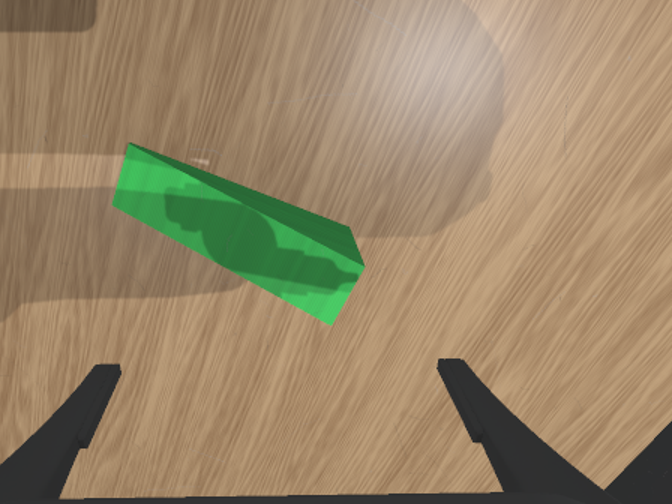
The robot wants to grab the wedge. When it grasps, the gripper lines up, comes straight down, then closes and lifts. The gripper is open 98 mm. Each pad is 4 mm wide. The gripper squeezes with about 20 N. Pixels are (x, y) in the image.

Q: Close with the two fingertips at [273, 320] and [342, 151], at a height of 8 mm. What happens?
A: It's held firmly, and lifts cleanly.
